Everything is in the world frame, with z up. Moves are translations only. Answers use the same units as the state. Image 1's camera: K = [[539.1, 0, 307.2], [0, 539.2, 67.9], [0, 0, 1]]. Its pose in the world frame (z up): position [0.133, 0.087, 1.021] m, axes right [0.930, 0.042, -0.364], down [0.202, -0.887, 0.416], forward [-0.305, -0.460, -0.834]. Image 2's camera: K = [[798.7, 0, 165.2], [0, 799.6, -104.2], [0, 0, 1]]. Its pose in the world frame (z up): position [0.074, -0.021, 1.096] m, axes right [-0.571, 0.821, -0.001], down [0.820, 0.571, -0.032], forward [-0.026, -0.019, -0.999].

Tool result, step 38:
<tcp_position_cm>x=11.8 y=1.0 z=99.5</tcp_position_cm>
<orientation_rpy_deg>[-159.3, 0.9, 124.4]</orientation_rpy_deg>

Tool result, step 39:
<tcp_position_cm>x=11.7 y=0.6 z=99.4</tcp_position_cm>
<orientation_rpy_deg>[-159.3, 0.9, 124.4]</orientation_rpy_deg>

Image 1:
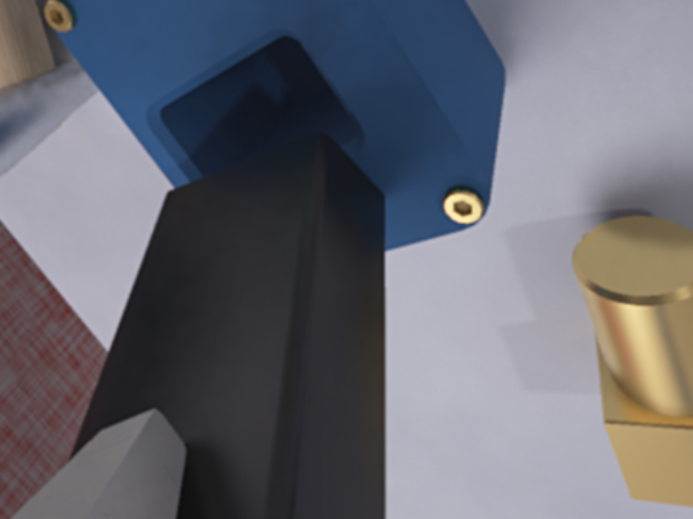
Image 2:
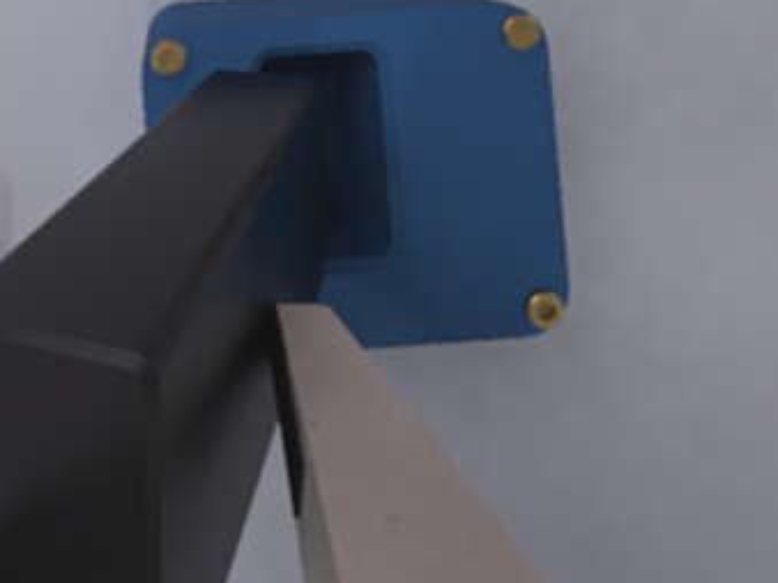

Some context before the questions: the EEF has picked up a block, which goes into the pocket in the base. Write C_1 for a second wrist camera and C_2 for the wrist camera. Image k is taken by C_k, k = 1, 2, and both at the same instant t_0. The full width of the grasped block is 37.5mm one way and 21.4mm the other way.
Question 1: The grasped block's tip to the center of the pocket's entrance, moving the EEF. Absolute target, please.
x=10.9 y=1.5 z=98.9

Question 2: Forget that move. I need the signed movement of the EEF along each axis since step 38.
x=-0.1 y=-0.4 z=-0.1
